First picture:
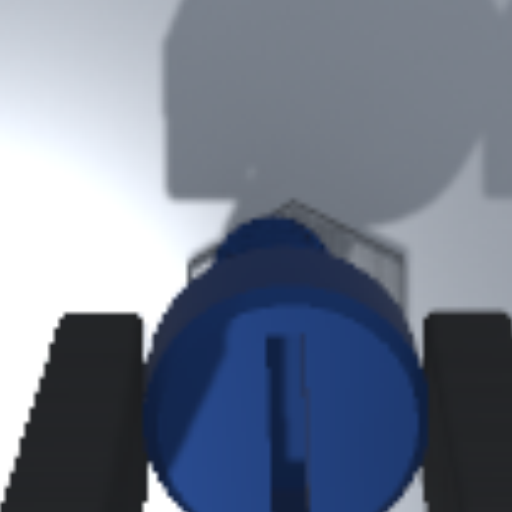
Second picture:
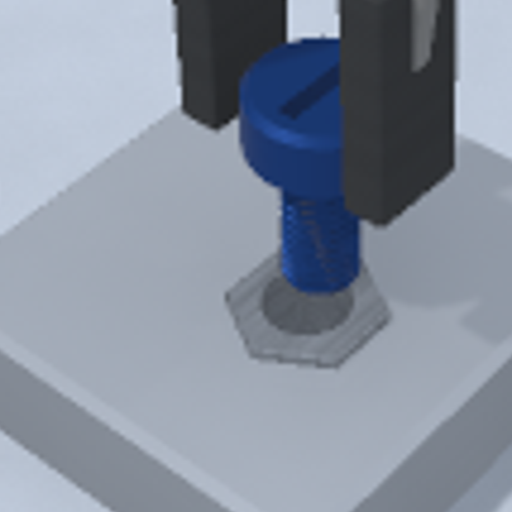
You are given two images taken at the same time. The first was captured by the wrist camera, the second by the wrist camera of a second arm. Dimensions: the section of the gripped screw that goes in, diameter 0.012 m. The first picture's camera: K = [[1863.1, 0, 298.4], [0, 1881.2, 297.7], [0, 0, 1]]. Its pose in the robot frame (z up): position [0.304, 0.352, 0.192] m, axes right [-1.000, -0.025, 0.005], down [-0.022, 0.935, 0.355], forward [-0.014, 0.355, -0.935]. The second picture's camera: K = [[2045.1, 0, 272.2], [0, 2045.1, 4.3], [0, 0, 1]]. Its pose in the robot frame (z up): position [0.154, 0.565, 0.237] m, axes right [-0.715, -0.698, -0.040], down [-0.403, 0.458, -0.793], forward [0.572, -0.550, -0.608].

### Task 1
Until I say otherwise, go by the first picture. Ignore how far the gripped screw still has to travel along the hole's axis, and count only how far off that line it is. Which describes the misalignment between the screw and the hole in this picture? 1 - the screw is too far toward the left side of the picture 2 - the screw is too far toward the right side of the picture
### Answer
1

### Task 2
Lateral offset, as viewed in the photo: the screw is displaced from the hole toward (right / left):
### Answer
Left

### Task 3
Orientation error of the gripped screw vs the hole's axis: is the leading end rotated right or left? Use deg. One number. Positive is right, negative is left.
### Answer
-3

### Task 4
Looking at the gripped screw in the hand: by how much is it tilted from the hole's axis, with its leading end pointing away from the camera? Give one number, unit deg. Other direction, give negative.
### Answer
0

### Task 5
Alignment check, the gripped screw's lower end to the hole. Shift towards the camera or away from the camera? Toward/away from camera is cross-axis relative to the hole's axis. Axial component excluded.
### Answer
away
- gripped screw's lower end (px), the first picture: (271, 272)
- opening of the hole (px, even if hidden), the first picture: (297, 325)
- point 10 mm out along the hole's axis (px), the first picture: (298, 366)
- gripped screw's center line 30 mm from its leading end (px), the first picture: (285, 400)
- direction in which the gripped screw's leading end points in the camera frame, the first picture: [-0.05, -0.35, 0.93]
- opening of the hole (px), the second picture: (307, 301)
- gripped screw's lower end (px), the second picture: (320, 267)
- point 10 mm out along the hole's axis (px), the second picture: (305, 251)
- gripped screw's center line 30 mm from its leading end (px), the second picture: (322, 115)
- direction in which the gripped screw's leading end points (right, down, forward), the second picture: [0.01, 0.77, 0.63]
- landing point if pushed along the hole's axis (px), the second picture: (321, 271)
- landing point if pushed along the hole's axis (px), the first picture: (271, 269)

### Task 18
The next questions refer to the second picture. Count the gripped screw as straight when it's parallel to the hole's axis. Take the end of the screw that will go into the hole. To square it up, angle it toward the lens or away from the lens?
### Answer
Toward the lens

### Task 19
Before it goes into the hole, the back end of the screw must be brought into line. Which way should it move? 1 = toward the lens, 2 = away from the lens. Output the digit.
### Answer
2
